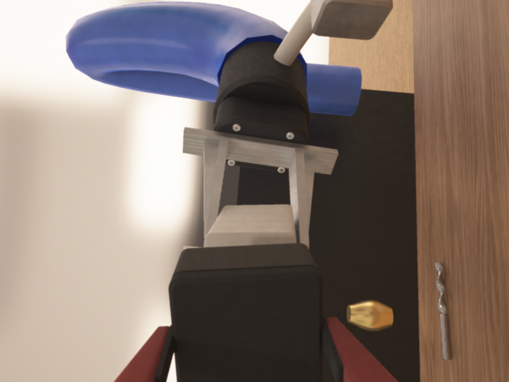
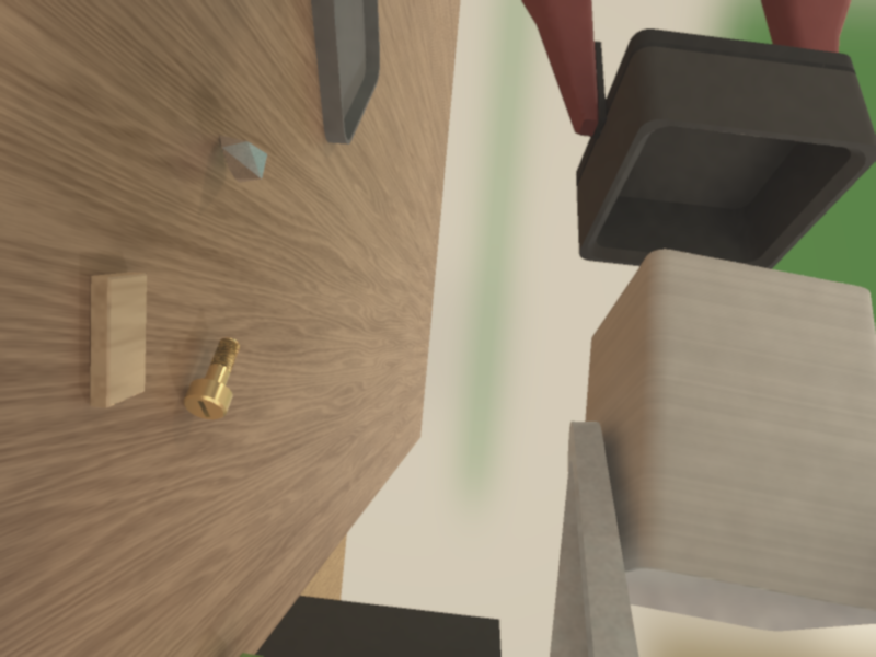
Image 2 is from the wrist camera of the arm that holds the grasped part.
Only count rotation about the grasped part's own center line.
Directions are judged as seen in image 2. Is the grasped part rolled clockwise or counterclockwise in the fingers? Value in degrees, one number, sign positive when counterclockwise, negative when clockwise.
-10
